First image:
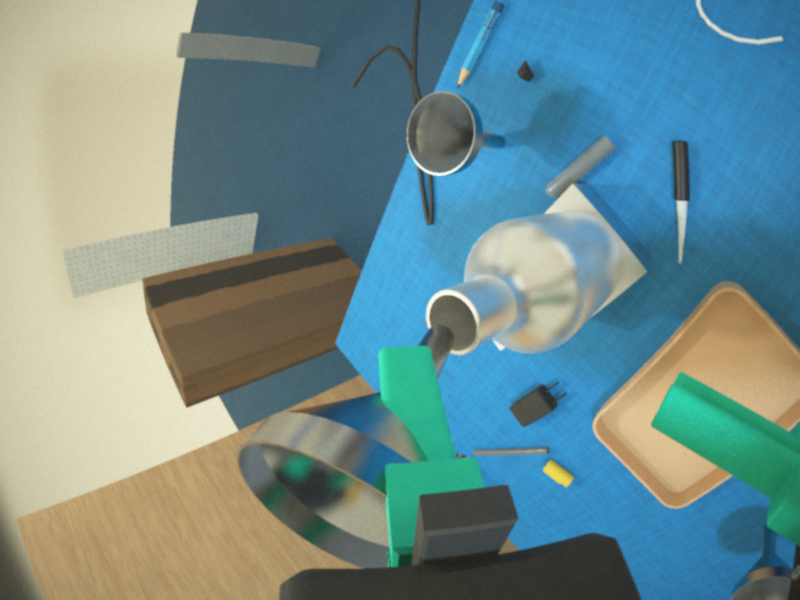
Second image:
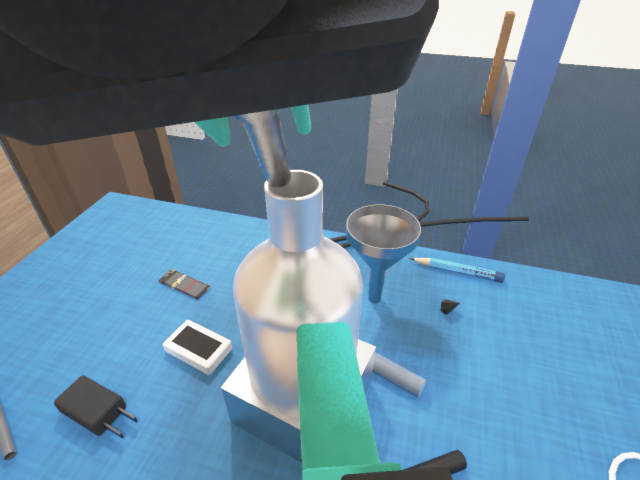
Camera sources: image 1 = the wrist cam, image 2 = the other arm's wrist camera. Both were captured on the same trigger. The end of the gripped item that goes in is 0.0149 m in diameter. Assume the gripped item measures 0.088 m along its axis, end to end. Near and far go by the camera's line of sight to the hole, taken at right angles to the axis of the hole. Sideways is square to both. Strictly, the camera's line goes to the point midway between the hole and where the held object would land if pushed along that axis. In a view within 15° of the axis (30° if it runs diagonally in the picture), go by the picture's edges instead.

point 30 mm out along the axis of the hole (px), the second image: (290, 122)

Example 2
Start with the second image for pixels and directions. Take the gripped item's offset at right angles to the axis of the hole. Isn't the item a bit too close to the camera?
No

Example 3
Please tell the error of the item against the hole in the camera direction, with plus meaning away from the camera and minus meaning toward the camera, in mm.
+3 mm
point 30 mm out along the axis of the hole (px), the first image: (400, 348)
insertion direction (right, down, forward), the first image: [0.69, -0.24, 0.69]
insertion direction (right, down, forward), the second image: [0.00, 0.78, 0.63]
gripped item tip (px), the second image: (278, 177)
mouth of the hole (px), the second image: (293, 183)

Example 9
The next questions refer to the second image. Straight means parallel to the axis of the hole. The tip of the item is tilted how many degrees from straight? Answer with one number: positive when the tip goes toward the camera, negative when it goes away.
-22°
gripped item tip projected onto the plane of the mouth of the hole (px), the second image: (279, 181)
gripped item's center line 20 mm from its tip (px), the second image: (270, 148)
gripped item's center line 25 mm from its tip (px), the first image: (419, 375)
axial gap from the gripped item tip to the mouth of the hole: 2 mm

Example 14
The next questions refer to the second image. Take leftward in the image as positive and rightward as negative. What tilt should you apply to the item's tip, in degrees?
8°

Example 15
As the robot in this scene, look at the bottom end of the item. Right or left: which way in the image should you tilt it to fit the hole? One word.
left
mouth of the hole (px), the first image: (451, 323)
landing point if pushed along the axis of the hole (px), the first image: (444, 335)
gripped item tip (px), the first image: (440, 336)

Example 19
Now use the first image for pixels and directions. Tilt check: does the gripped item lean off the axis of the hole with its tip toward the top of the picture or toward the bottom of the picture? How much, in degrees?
21° up

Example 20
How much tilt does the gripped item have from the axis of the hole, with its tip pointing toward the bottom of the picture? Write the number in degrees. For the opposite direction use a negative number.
-21

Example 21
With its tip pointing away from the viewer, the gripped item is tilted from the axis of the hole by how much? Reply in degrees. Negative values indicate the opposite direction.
+10
